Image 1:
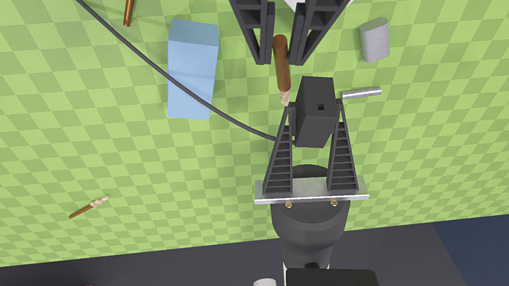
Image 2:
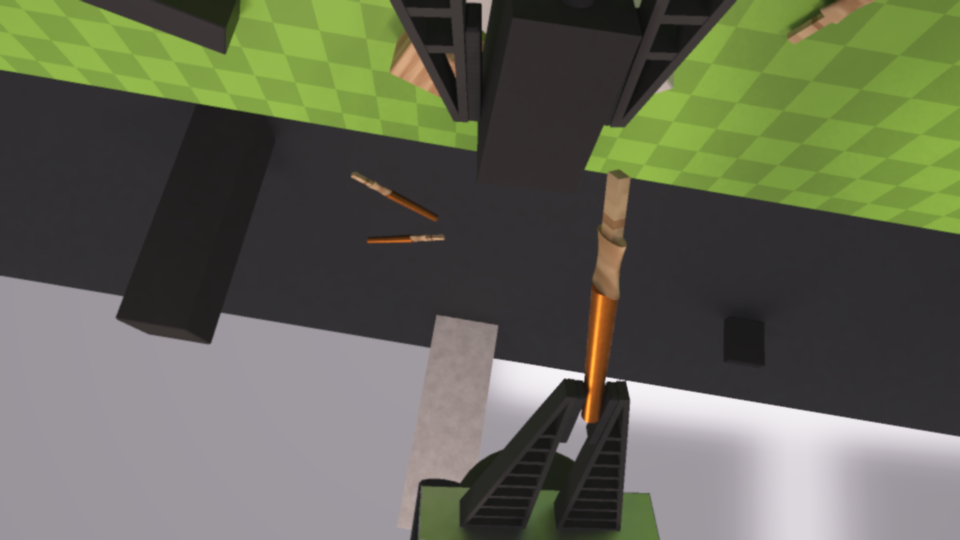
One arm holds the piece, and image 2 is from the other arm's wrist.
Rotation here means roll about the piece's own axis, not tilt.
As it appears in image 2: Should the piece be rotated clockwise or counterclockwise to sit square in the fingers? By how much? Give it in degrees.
Clockwise, 19 degrees
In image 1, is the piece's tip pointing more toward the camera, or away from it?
Away
